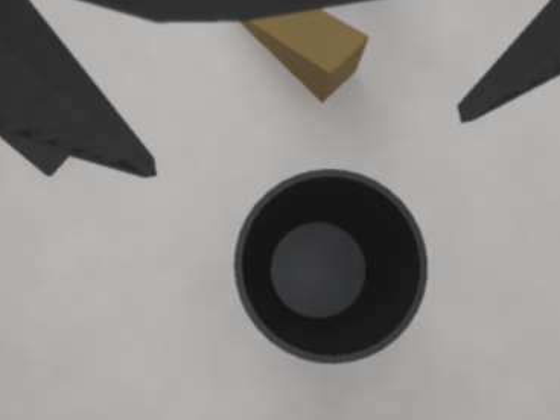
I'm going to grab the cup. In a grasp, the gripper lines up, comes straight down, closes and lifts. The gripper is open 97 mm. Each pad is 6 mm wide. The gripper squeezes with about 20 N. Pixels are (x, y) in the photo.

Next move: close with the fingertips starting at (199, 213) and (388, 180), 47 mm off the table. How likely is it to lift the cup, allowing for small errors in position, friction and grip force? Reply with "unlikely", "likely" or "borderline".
unlikely
